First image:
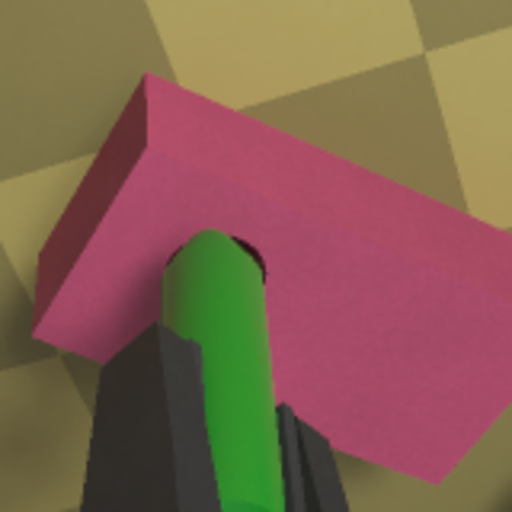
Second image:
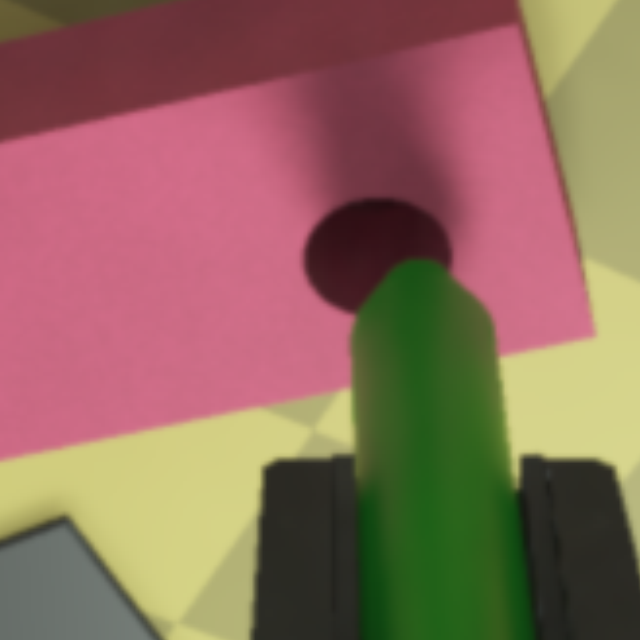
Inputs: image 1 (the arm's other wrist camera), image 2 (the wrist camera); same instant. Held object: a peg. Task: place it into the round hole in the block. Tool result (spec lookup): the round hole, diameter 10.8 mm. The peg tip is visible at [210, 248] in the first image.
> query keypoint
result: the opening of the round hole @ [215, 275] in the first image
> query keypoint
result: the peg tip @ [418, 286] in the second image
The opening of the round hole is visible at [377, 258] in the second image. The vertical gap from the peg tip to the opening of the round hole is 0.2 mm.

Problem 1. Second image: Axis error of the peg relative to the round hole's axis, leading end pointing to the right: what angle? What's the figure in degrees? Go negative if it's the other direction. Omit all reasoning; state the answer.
-0.2
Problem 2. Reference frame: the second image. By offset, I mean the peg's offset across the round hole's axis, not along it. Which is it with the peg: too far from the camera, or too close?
Too far from the camera, 2.5 mm.
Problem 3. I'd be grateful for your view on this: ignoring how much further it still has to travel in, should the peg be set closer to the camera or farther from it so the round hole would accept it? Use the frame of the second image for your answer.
closer
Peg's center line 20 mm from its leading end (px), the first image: [217, 378]
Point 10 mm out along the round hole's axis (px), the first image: [219, 337]
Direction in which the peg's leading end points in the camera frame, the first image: [0.01, -0.54, 0.84]
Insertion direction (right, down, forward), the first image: [0.00, -0.54, 0.84]
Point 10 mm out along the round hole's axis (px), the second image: [381, 346]
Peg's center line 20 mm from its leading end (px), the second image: [433, 472]
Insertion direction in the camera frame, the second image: [0.00, -0.54, 0.84]
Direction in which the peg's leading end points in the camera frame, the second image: [0.00, -0.53, 0.85]
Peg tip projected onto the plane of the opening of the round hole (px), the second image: [418, 285]
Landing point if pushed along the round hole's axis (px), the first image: [209, 247]
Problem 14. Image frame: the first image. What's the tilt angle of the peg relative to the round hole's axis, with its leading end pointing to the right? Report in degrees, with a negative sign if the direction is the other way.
0.5
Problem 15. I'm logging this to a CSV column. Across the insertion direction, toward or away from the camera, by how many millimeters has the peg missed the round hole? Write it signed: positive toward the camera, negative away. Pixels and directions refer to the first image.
3.8
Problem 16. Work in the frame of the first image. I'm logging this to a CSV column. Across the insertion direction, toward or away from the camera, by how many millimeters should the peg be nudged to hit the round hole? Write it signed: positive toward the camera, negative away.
-3.8
